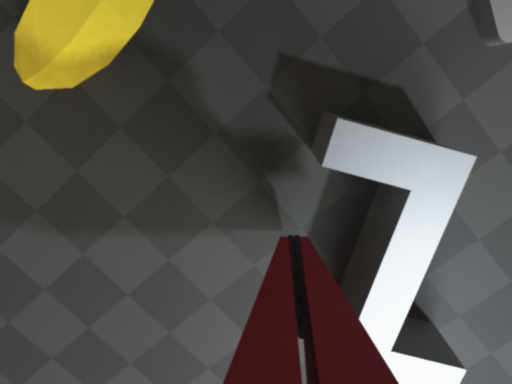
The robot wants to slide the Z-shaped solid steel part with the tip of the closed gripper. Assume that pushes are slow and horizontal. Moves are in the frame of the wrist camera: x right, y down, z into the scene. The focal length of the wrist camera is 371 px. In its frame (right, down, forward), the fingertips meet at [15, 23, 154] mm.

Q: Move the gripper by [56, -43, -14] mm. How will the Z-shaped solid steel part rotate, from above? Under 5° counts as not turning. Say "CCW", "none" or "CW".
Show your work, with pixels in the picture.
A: The push goes from [292, 247] to [444, 140].
In the picture, it goes mostly right.
The center of mass is at [387, 258].
The push's line passes above the center of mass.
Pushing right, above the center of mass, turns it clockwise.
Answer: CW
